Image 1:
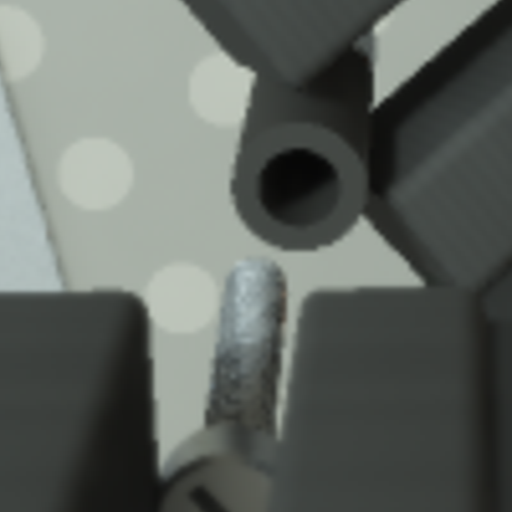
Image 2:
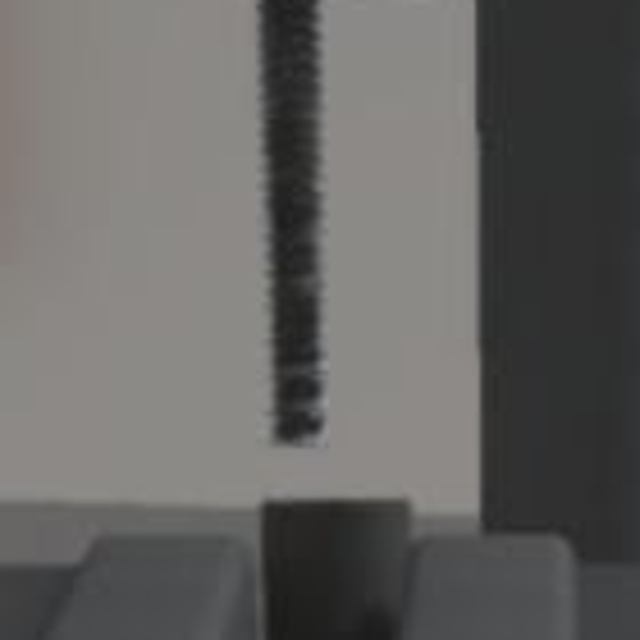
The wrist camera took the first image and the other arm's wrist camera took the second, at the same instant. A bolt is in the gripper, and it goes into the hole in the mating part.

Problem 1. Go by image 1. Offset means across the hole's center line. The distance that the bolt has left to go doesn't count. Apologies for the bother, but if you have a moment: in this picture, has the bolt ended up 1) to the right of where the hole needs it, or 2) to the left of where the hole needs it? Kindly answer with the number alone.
2

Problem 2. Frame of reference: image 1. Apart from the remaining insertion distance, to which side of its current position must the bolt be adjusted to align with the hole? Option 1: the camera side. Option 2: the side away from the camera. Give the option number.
1

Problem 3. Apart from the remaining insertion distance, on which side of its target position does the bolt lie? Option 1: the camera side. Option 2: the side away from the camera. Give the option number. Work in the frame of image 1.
2

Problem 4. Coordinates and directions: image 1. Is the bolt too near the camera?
No
